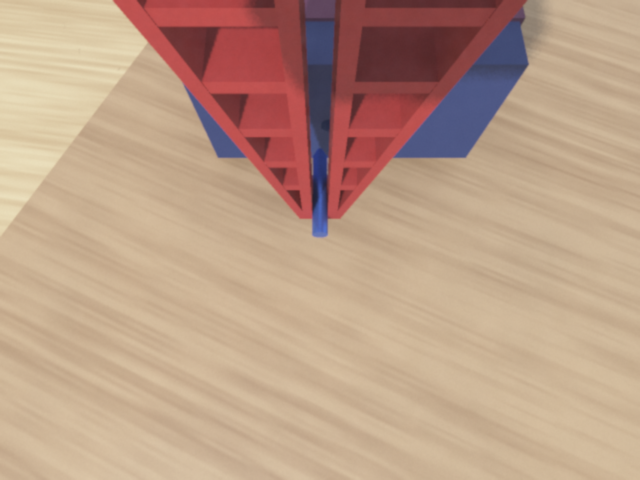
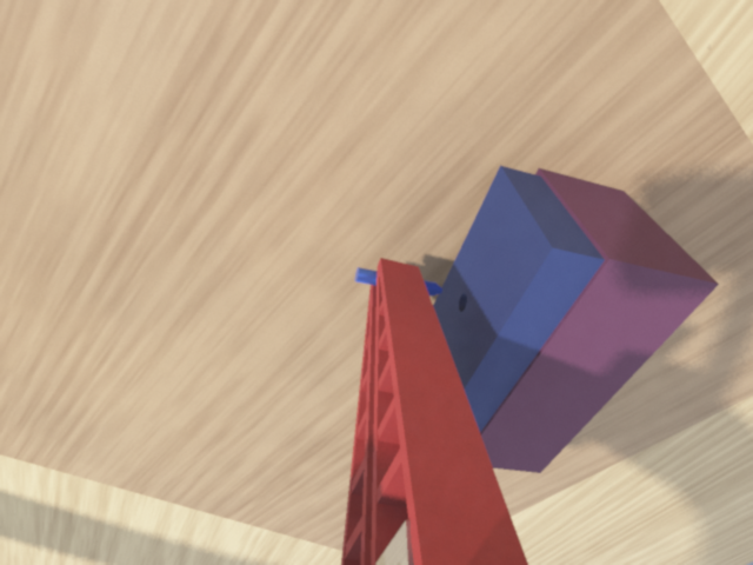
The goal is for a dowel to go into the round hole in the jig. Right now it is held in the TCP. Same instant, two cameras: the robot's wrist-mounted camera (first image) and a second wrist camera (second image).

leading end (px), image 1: [319, 149]
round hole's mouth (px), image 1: [330, 125]
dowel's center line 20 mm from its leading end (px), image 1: [320, 201]
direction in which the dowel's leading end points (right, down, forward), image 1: [0.00, -0.95, 0.33]
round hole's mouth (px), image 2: [462, 302]
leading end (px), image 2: [441, 290]
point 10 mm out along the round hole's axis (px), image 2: [438, 297]
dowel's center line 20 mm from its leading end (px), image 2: [389, 280]
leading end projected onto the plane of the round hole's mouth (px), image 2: [466, 295]
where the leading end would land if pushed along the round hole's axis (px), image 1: [319, 125]

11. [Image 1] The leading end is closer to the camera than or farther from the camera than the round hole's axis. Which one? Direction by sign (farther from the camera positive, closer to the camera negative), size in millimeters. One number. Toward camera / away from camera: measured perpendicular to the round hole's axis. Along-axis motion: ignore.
0

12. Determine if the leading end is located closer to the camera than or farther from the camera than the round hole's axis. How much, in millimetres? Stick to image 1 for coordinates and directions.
0 mm
